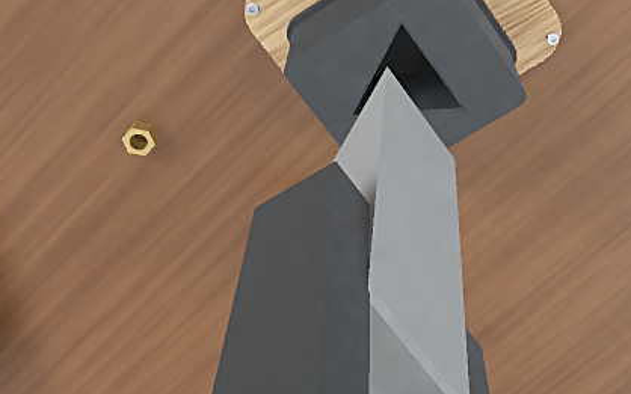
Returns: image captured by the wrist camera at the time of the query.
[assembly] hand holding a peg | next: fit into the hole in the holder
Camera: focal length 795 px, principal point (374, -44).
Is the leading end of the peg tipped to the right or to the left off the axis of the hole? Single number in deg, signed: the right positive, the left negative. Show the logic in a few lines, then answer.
Leading end at (391, 127)
50 mm back along its center line: (382, 265)
If it were straight, that would be at (396, 257)
The difference has a component of 15.0 px to the left
At about 5.01 px/mm, that's 15.0 / 5.01 = 3.0 mm
Its back end leans asin(3.0 / 50) = 3° that way, so its leading end points to the right
=> 3
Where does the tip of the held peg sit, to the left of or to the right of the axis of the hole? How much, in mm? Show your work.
Leading end at (391, 127), hole at (405, 84)
Gap along the axis ≈ 24.9 mm
Pushed straight in, it lands at (389, 82)
Its miss has a component of 15.8 px to the left
Scale that way ≈ 3.46 px/mm
Offset = 15.8 / 3.46 = 4.6 mm
=> Left, 4.6 mm
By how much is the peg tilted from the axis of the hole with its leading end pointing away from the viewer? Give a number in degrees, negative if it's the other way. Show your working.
If it were straight, the peg would be seen about 30° from end-on
It's seen about 33° from end-on
Its back end leans 33 - 30 = 3° away from the viewer, so its leading end points toward the viewer
=> -3
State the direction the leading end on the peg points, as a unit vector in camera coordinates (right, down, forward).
[0.06, -0.35, 0.94]
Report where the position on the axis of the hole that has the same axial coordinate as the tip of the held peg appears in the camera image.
(409, 129)
